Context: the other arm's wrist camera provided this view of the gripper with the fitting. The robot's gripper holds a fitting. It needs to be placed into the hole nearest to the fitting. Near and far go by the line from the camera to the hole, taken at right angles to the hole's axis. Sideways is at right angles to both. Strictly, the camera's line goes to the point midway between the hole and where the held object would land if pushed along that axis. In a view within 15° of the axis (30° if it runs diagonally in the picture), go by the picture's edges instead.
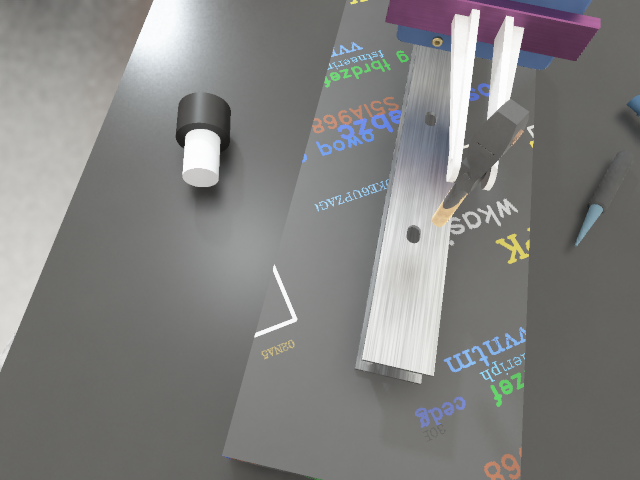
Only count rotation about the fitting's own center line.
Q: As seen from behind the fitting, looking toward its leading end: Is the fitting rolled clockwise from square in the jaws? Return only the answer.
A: Yes
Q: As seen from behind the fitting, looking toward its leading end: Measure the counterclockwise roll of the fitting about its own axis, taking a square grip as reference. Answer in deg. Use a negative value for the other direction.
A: -30
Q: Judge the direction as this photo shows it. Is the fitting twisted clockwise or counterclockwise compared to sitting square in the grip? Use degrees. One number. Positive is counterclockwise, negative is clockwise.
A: -30
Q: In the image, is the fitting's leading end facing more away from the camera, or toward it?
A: Away
